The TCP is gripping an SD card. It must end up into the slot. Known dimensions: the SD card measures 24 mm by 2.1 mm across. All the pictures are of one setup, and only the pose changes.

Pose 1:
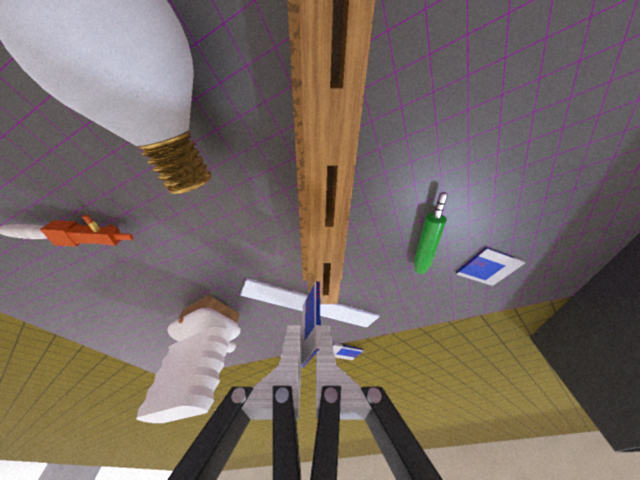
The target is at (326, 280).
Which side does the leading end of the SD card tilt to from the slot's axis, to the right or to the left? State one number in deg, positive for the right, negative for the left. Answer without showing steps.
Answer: 0

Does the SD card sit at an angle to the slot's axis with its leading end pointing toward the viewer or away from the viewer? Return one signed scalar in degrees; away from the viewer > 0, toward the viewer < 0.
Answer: -3

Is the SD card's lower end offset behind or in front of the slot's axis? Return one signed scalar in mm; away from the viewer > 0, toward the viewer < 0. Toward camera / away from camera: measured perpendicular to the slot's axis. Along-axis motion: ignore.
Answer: 9.0

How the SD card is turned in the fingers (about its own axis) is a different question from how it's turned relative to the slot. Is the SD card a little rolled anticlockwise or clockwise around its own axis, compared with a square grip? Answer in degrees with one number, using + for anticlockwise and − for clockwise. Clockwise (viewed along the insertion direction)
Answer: -18

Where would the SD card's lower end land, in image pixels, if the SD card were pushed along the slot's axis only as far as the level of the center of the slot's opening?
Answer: (310, 291)

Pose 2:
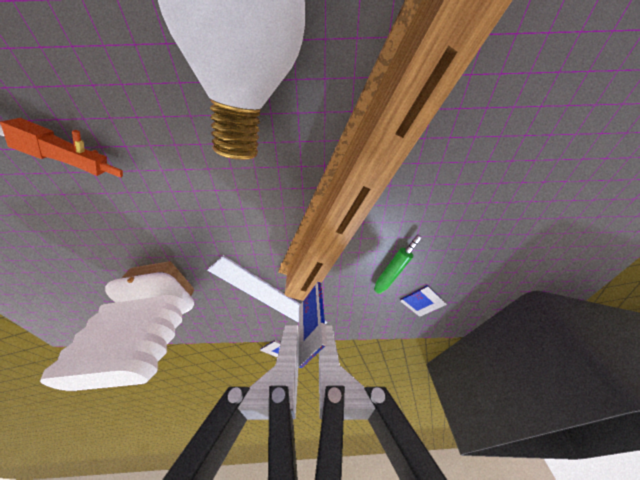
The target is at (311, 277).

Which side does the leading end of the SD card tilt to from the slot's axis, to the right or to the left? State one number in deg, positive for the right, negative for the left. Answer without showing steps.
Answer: -2

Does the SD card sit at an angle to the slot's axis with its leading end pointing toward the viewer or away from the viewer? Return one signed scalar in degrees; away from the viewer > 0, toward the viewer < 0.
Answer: -1

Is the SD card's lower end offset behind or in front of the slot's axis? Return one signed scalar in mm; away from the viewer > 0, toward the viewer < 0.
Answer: 2.4

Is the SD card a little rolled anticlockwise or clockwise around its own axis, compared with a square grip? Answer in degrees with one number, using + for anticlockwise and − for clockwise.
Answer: -26

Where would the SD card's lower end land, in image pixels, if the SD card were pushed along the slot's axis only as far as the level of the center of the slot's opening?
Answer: (309, 280)

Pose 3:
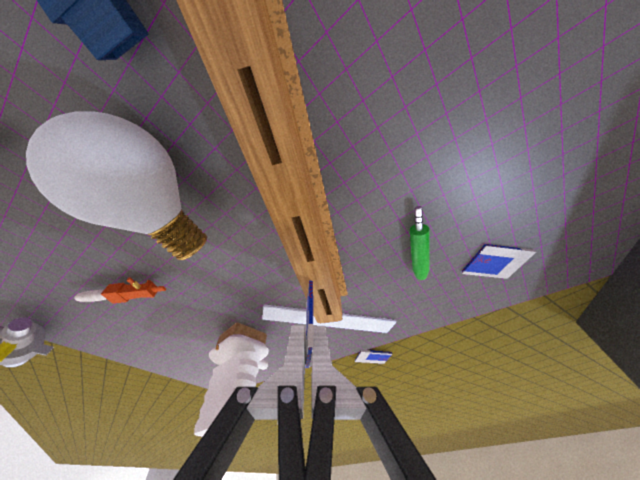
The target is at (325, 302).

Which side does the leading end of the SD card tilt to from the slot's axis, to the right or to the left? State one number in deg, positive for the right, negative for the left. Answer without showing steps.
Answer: 0

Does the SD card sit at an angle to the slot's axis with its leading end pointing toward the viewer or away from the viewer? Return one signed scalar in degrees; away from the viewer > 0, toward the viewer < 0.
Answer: -2

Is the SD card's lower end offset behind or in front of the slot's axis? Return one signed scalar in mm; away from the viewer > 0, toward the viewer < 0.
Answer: -8.8

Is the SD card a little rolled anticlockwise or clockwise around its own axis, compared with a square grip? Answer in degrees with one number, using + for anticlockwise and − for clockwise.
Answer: -5

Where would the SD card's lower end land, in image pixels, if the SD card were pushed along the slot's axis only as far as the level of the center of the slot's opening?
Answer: (309, 293)

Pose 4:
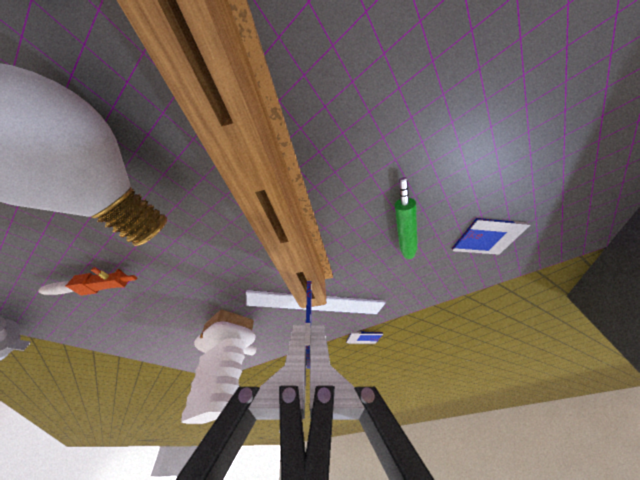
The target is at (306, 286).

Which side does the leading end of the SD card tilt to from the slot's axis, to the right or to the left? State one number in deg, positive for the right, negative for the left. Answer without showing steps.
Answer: 2

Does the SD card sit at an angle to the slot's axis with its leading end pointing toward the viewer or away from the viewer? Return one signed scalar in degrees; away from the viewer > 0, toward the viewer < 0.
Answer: 4

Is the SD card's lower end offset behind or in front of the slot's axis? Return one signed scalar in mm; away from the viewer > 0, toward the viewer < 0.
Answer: 5.2

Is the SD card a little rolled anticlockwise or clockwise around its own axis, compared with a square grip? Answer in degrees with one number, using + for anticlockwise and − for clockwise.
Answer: 0

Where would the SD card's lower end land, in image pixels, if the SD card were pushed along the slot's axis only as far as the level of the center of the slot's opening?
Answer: (309, 292)

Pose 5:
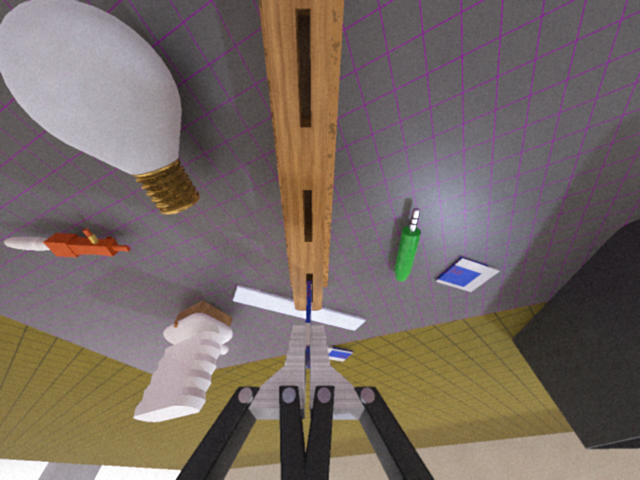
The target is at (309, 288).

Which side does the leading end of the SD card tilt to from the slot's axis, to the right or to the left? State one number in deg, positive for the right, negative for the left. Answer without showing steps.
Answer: 0

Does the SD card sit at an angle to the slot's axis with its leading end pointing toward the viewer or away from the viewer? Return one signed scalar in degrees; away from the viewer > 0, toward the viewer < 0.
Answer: 0

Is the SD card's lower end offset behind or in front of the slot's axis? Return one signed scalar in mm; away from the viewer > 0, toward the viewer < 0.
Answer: 0.0

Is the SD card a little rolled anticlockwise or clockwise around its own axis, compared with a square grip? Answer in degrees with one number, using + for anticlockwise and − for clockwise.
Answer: 0

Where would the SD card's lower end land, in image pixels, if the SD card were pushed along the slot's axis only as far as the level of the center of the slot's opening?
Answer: (309, 288)

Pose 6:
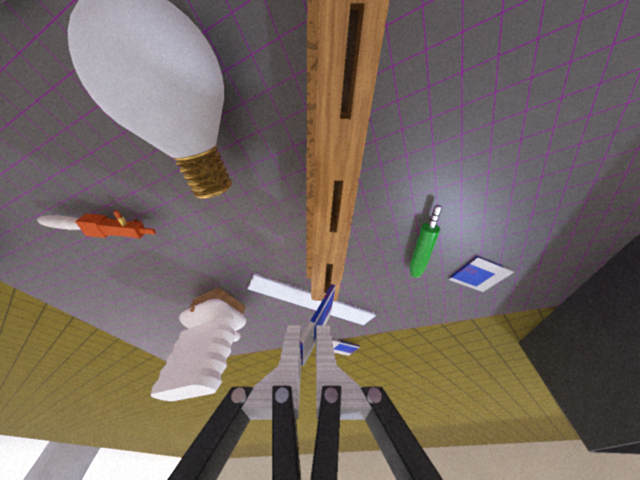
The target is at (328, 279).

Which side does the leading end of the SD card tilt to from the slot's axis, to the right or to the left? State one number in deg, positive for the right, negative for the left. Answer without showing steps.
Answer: 25

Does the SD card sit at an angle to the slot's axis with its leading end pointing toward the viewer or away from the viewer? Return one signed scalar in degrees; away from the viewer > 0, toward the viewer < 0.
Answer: 3

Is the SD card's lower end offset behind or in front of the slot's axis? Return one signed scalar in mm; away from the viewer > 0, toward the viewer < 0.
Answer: 1.7

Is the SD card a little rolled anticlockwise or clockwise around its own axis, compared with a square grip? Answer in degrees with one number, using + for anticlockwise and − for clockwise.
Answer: -2

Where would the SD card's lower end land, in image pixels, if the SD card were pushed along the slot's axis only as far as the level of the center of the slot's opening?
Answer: (331, 281)

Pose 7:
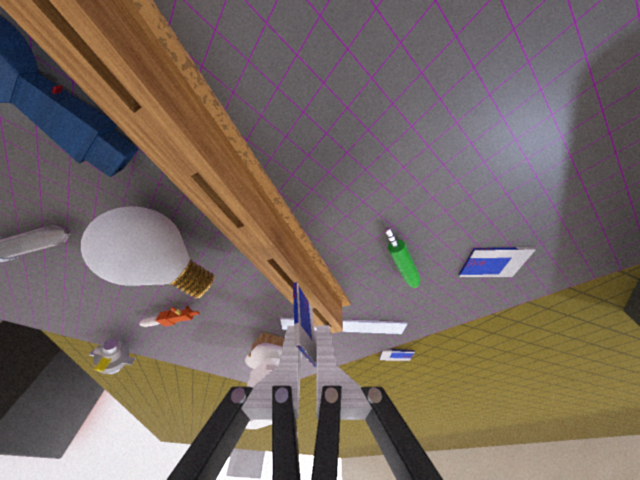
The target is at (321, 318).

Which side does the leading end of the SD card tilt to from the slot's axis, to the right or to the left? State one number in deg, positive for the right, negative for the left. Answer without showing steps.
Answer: -8

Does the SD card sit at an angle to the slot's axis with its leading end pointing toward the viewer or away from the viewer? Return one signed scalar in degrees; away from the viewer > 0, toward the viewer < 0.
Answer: 4

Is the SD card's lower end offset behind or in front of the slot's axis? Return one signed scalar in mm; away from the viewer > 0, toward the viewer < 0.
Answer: -28.1

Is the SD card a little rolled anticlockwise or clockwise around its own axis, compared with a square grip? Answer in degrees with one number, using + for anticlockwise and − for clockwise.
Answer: 19

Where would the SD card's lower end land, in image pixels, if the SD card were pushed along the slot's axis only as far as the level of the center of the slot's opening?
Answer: (303, 291)

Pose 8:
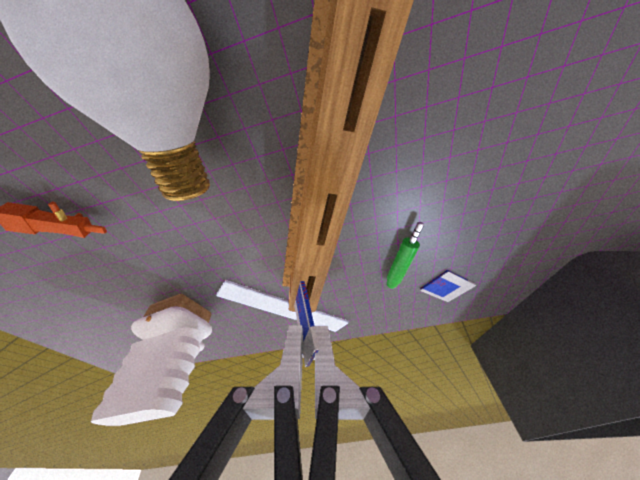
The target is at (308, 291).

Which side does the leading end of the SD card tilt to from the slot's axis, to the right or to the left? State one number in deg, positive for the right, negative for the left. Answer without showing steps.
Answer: -11

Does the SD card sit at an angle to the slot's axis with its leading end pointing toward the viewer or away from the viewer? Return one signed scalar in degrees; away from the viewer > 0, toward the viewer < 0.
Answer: -6

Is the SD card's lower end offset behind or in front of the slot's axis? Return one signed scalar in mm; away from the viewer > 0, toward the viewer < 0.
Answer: -1.7

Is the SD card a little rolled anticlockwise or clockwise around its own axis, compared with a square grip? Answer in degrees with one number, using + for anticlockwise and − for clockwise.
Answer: -11

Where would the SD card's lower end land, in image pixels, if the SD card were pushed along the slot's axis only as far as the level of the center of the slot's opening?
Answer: (298, 289)
